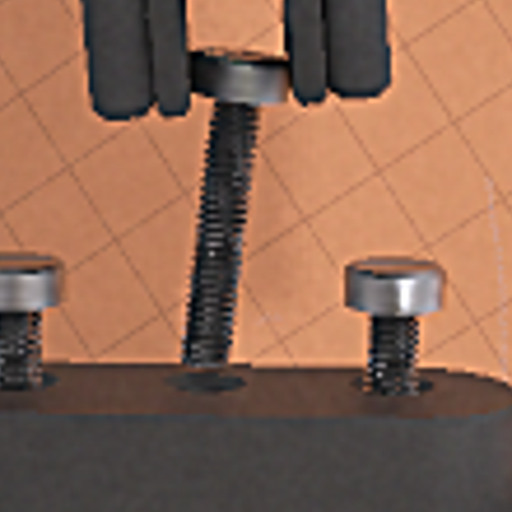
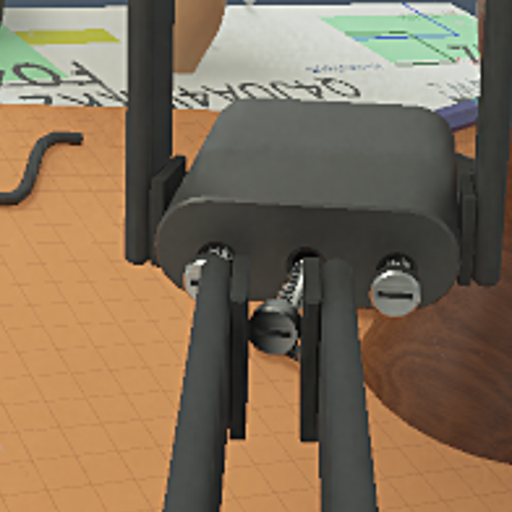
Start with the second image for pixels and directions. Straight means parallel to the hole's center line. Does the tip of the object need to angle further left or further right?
Further left
